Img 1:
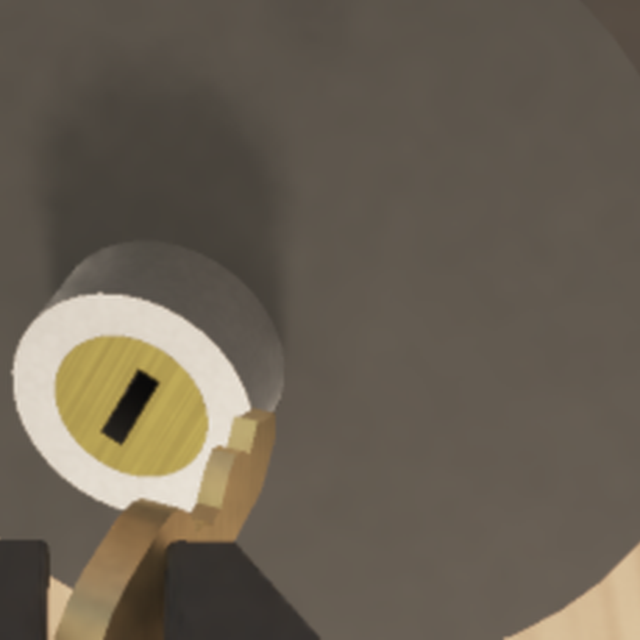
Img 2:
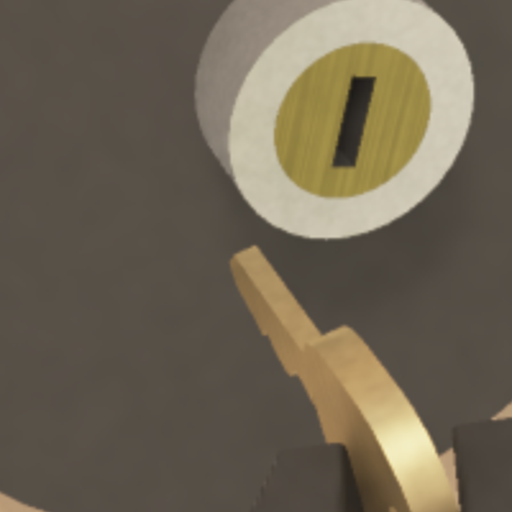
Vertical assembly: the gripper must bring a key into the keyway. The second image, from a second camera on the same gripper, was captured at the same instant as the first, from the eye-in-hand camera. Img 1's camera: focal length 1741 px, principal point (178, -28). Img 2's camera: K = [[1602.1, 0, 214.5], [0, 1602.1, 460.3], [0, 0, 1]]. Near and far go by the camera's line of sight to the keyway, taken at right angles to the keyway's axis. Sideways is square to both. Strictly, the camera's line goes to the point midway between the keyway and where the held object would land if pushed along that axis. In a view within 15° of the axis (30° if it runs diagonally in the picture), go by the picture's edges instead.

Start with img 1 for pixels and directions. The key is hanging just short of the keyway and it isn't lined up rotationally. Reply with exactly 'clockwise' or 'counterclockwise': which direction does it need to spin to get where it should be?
clockwise
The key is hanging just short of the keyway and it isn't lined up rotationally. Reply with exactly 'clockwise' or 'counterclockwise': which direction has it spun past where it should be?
counterclockwise
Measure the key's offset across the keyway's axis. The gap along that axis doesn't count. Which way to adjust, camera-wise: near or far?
Far.
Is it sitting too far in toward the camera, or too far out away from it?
Too far in toward the camera
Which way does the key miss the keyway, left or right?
right
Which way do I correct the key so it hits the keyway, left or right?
left
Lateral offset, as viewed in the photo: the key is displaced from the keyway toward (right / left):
Right
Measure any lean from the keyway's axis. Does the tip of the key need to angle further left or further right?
Further left
